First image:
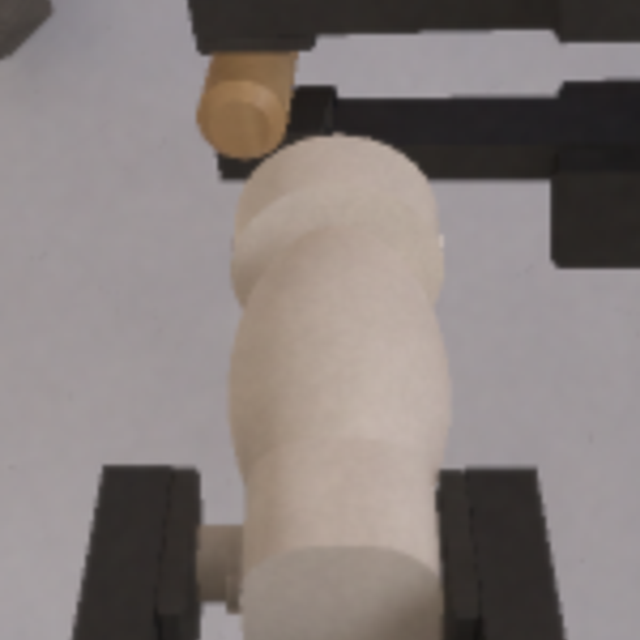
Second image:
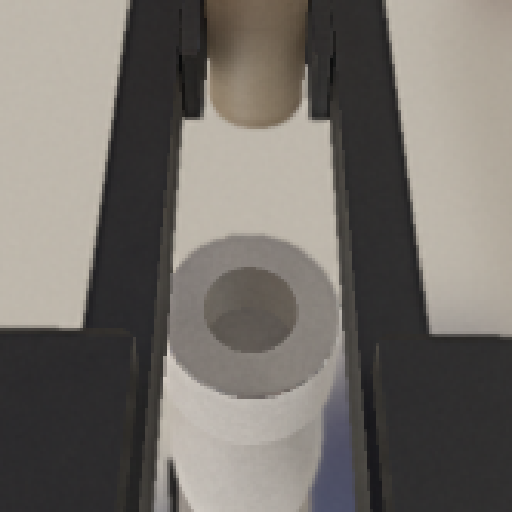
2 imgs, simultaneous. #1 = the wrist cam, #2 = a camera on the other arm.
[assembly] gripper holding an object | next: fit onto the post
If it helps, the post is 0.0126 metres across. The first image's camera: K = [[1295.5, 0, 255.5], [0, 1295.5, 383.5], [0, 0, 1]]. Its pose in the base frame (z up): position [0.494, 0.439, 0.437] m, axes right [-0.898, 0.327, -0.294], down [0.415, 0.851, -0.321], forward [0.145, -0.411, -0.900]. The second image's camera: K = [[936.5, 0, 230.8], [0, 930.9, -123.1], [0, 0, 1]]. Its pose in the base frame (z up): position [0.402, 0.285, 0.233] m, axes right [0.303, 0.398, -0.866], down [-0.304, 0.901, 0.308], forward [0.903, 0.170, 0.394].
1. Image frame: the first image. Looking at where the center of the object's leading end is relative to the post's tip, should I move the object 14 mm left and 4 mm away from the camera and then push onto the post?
No. Swing the object's tail end 4° left and 2° away from the camera, pivoting on its leading end. Then make that move, and guide it straight on.
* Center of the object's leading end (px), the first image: (336, 222)
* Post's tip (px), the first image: (239, 128)
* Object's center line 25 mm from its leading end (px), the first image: (337, 354)
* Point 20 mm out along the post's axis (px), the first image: (221, 212)
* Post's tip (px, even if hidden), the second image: (256, 101)
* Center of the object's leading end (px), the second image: (250, 308)
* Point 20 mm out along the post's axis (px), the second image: (255, 194)
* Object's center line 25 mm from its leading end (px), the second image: (246, 411)
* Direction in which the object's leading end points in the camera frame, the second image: [0.01, -0.86, -0.51]
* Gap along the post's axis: 24 mm
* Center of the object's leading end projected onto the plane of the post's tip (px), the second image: (250, 196)
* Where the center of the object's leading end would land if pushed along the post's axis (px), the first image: (347, 116)
